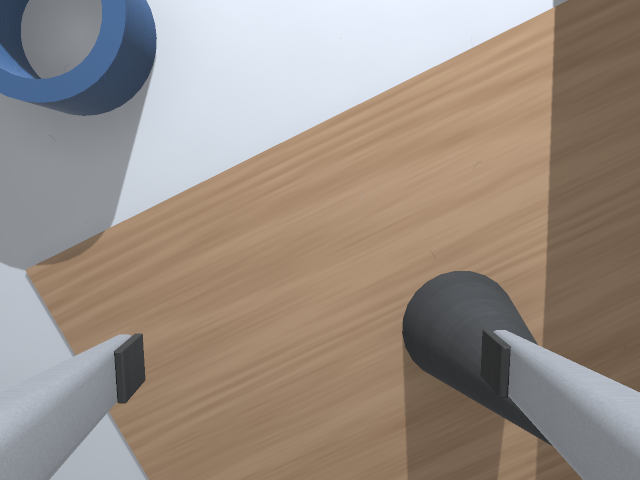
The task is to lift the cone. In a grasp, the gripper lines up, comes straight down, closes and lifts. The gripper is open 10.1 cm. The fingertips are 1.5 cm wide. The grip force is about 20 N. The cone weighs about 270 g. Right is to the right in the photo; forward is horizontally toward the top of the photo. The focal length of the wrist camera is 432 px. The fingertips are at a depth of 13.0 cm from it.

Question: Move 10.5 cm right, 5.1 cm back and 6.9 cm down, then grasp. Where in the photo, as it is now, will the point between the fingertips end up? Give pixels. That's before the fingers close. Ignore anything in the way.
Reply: [533, 398]

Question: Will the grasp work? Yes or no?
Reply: Yes

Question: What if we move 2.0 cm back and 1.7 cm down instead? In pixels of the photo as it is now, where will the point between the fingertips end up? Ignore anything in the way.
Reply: [313, 389]

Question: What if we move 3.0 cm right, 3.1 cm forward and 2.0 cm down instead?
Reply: [403, 242]
